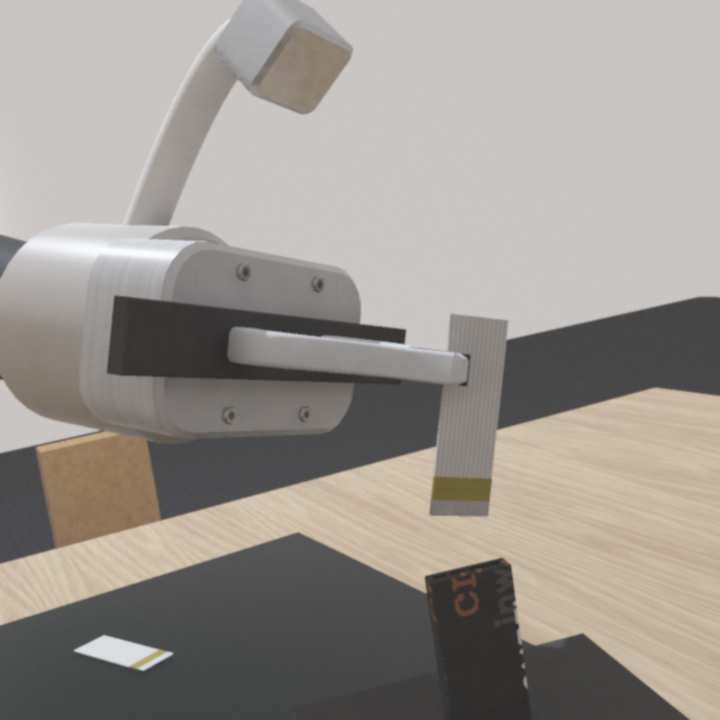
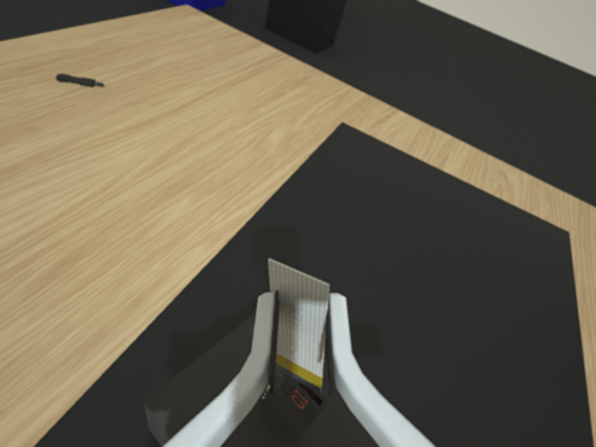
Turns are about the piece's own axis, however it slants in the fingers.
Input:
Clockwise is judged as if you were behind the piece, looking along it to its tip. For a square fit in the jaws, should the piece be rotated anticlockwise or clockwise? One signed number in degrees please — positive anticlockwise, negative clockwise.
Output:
30.0
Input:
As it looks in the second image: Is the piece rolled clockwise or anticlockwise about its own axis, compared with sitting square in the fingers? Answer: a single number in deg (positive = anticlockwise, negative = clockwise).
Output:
-30.0
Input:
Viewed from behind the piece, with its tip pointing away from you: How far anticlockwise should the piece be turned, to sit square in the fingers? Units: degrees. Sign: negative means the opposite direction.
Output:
30.0
